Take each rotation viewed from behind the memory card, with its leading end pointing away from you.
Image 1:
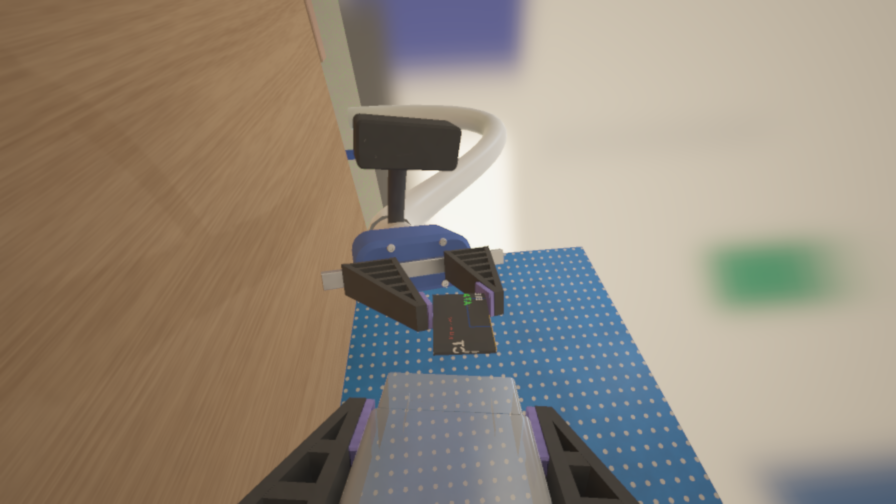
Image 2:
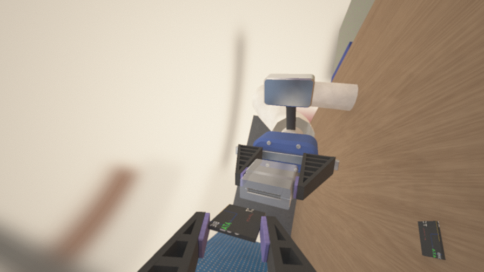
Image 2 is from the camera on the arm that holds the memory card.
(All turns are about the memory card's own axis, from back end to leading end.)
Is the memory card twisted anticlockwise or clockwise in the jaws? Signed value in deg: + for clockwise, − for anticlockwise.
4
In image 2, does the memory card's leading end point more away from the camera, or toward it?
Away
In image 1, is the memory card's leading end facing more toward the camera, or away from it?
Toward
